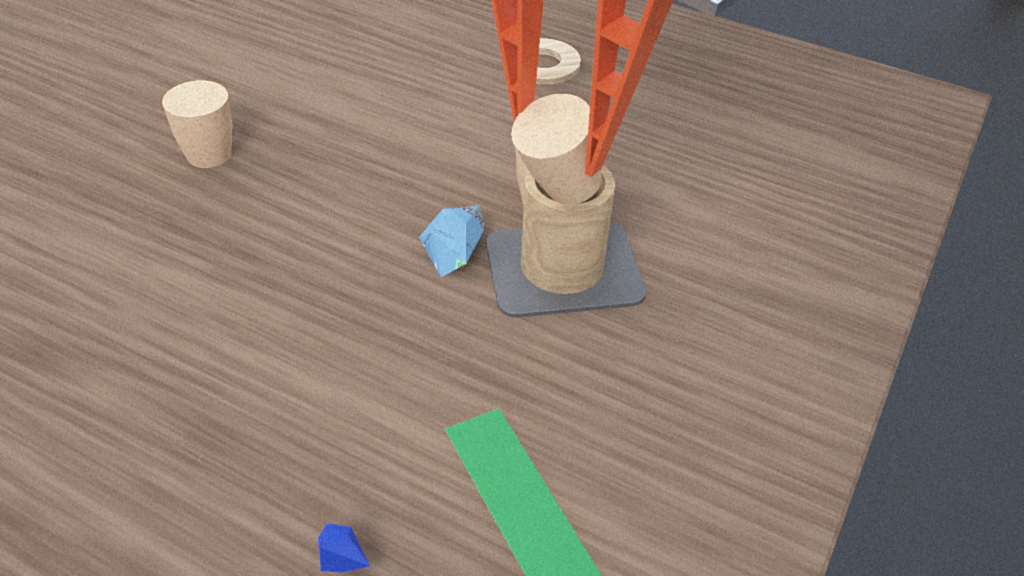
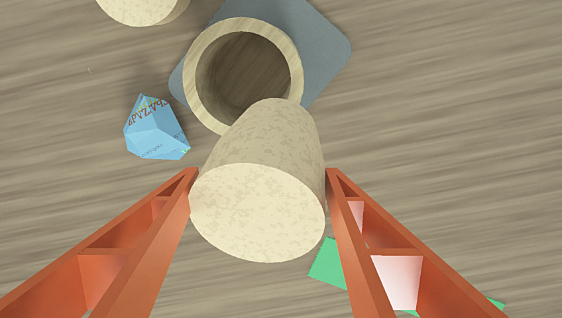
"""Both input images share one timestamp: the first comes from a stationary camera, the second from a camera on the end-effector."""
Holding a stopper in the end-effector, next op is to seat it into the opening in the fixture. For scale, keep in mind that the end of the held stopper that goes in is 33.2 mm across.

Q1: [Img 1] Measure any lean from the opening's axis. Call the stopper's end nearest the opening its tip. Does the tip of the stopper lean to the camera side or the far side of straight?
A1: It leans to the far side, by 13°.

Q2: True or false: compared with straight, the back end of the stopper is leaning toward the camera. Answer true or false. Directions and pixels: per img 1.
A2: true

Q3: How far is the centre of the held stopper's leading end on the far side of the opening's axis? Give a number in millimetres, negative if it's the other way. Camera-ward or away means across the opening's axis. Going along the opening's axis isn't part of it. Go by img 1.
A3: -19

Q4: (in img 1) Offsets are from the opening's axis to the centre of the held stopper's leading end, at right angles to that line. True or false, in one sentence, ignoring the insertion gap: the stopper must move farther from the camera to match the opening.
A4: True, it must move farther from the camera.

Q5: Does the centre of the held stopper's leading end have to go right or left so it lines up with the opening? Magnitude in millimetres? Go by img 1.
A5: Left, 2 mm

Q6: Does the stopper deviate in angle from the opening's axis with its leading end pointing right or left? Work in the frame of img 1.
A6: Right
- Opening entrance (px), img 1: (569, 180)
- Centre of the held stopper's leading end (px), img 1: (574, 182)
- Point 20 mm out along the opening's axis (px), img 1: (573, 147)
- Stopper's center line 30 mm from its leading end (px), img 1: (557, 139)
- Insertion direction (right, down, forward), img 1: [-0.03, 0.70, 0.71]
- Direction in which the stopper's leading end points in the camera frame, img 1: [0.30, 0.52, 0.80]
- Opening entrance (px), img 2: (242, 81)
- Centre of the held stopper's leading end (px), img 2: (278, 132)
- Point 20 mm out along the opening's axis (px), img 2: (235, 88)
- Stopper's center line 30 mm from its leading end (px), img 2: (261, 194)
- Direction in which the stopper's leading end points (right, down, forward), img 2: [0.15, -0.61, 0.78]
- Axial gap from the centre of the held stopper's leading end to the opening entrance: 15 mm
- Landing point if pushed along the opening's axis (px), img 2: (279, 122)
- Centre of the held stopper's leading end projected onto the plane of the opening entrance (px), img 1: (571, 207)
